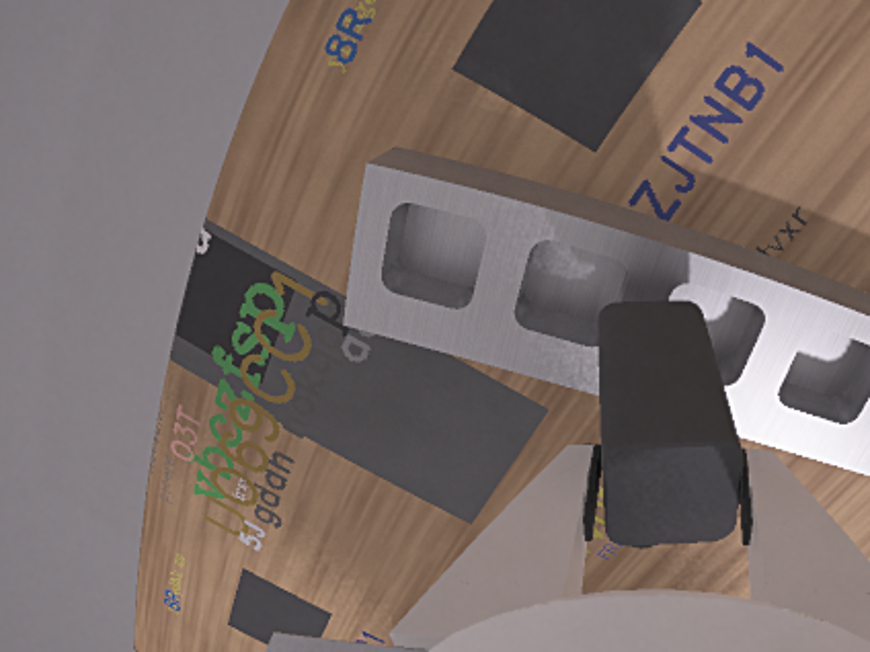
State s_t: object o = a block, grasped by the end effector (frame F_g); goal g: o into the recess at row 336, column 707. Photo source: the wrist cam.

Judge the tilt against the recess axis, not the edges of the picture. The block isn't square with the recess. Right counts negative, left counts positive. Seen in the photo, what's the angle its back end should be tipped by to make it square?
5°
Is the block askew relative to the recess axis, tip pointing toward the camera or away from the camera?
Toward
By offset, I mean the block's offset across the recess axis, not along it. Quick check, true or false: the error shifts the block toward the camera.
True
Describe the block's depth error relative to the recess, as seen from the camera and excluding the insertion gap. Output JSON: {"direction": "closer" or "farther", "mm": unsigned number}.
{"direction": "closer", "mm": 4.7}
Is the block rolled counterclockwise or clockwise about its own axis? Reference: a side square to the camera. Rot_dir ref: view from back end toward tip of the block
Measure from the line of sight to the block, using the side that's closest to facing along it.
Clockwise
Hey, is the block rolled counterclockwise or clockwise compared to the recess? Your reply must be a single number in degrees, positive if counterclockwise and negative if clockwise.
18
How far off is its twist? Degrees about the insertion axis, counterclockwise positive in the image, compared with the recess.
+18
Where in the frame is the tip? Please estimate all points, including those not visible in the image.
(650, 345)
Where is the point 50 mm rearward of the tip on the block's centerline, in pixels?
(667, 463)
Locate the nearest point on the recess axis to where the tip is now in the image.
(710, 358)
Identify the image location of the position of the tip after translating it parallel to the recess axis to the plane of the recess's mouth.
(650, 325)
